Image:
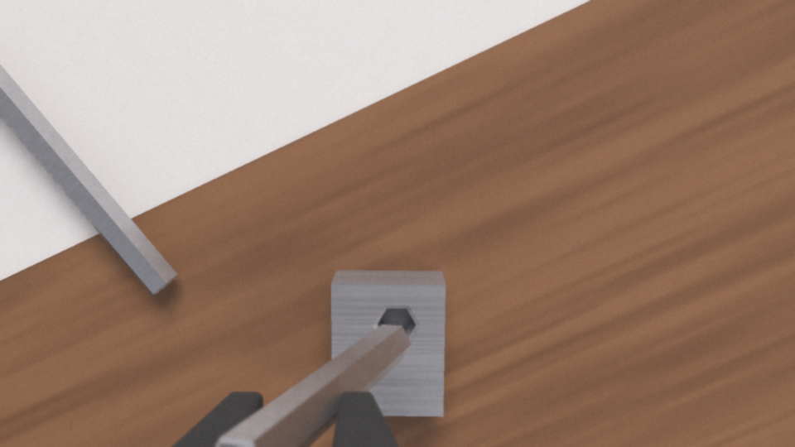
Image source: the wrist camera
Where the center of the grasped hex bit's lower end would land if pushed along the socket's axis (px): [393, 319]
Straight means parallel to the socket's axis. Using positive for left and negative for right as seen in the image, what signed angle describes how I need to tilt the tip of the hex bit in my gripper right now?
15°
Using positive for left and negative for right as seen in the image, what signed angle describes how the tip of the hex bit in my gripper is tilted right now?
-15°
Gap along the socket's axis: 0.0181 m
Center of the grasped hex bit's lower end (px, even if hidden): [392, 342]
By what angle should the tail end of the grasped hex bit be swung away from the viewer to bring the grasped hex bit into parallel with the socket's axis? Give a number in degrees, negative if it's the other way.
+4
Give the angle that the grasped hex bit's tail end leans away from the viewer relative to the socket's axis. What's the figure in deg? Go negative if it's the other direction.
-4
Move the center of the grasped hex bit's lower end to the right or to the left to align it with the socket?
Right
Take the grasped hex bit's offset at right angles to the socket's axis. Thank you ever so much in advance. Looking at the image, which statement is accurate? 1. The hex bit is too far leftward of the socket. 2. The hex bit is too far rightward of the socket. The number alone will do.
1
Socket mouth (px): [396, 325]
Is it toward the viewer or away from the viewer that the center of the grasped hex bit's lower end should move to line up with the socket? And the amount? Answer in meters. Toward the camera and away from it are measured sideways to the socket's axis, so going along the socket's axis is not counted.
0.0017 m away
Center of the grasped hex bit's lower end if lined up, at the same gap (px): [395, 349]
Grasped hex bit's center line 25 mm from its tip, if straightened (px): [390, 383]
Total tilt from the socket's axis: 16°
